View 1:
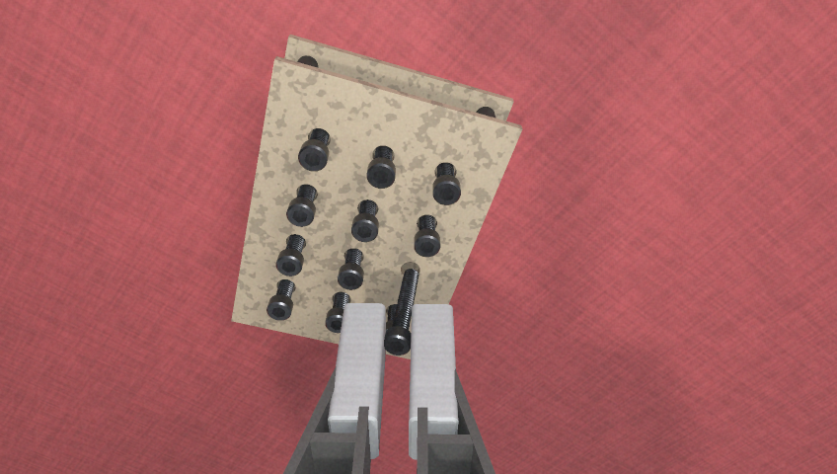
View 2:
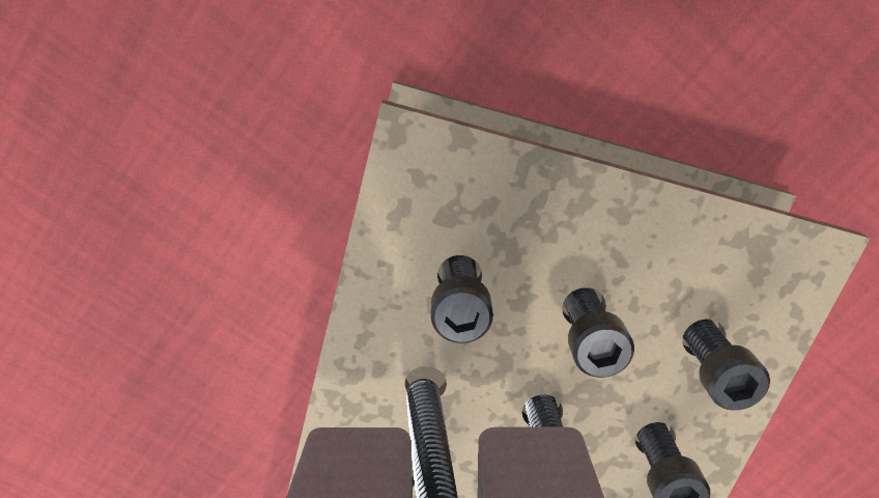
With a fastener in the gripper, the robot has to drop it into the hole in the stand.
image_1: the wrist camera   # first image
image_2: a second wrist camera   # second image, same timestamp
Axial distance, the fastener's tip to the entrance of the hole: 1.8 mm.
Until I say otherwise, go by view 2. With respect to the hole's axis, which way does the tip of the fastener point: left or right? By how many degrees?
6° left

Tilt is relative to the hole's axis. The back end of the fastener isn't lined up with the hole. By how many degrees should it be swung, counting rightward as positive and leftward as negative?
-6°

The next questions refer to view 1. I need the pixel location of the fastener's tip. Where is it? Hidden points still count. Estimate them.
(411,274)

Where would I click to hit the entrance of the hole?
(410,269)

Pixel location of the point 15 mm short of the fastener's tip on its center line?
(403,313)

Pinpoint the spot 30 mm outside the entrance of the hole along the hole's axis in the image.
(407,354)

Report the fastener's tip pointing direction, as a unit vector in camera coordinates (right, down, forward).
[0.12, -0.56, 0.82]

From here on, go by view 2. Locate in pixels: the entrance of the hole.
(425,384)

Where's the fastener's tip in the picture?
(422,392)

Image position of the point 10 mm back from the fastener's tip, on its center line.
(430,446)

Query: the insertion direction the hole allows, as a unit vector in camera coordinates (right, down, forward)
[0.01, -0.36, 0.93]

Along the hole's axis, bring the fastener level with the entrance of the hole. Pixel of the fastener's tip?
(423,383)

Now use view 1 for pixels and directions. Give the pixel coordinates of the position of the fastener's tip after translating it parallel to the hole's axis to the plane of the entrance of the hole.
(411,269)

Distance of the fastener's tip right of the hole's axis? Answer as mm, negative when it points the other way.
0.3
